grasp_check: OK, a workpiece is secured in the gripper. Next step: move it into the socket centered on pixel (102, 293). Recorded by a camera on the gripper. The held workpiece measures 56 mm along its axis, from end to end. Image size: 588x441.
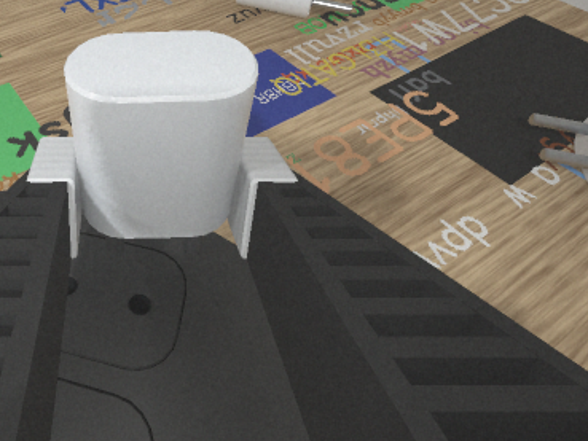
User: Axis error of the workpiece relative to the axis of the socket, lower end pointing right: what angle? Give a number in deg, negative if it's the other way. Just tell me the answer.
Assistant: +1.5

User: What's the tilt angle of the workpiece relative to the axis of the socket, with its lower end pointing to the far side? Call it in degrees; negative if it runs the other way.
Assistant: -1.5

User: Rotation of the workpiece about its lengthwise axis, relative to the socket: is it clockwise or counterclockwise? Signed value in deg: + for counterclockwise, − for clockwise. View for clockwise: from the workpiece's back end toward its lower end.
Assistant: +15.6

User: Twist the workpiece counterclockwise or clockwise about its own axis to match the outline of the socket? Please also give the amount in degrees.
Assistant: clockwise, 15.6°

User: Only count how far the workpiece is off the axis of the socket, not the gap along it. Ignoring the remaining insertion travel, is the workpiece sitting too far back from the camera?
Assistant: Yes.

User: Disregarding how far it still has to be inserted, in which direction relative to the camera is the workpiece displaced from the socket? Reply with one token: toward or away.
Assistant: away
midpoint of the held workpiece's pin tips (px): (153, 250)
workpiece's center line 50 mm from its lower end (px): (159, 89)
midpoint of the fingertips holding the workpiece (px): (153, 173)
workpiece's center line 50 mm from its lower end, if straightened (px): (166, 93)
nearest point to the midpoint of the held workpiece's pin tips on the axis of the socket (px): (101, 279)
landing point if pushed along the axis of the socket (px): (152, 265)
